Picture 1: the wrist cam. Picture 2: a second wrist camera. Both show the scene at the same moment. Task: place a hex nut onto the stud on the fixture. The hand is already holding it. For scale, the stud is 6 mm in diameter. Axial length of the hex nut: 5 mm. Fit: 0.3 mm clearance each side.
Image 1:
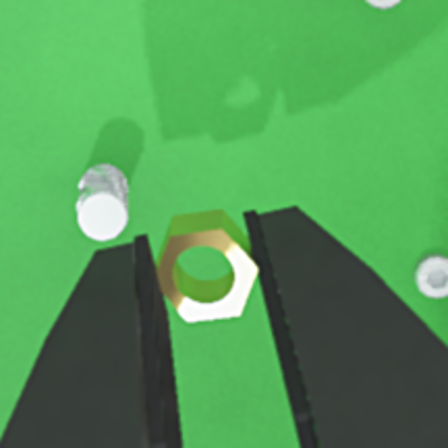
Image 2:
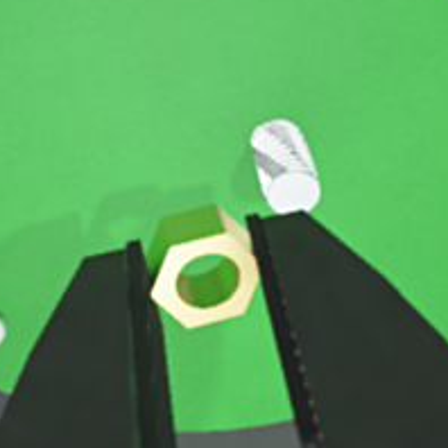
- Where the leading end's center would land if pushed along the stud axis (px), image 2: (185,194)
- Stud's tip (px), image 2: (293,194)
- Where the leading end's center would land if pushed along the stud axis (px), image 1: (201,221)
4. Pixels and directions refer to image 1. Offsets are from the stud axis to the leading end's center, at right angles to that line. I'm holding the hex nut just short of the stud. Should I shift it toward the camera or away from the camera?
I should shift it toward the camera.
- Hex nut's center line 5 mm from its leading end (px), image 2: (207,280)
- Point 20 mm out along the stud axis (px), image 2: (337,335)
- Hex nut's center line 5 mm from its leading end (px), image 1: (204,274)
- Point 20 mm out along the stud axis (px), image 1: (97,298)
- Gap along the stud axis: 8 mm
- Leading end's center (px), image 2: (195,247)
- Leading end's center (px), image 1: (206,252)
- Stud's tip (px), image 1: (102,216)
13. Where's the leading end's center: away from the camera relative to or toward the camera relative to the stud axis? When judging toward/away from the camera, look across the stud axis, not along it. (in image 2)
Toward
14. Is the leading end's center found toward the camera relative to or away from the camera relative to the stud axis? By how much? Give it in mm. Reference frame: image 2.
3 mm toward
